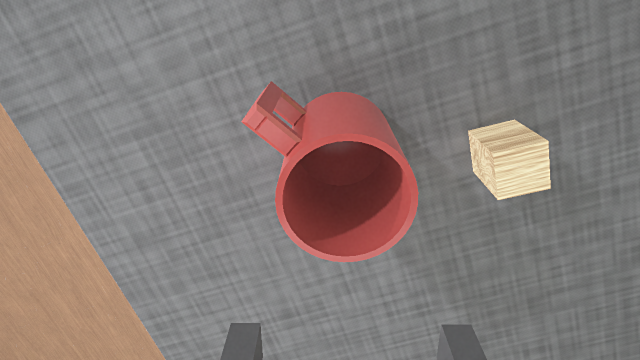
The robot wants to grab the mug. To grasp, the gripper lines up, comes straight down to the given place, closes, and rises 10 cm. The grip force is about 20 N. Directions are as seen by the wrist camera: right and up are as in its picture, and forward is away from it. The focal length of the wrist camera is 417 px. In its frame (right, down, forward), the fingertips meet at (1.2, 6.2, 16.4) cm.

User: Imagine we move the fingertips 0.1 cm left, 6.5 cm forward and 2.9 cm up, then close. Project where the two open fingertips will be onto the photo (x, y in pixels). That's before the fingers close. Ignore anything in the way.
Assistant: (277, 239) and (403, 240)

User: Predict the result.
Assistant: It slips out as the fingers close.

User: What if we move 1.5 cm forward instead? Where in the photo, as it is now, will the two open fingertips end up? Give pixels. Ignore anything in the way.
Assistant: (267, 323) and (427, 324)

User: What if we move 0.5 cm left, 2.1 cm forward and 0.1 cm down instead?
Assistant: (257, 320) and (412, 321)

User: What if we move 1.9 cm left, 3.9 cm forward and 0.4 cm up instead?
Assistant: (233, 297) and (374, 298)

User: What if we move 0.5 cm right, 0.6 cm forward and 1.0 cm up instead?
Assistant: (275, 307) and (445, 308)

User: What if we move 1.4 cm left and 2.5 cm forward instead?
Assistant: (239, 316) and (391, 316)

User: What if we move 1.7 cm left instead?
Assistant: (218, 337) and (393, 338)

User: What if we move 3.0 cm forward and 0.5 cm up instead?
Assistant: (271, 303) and (419, 303)

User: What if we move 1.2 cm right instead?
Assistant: (292, 336) and (468, 337)
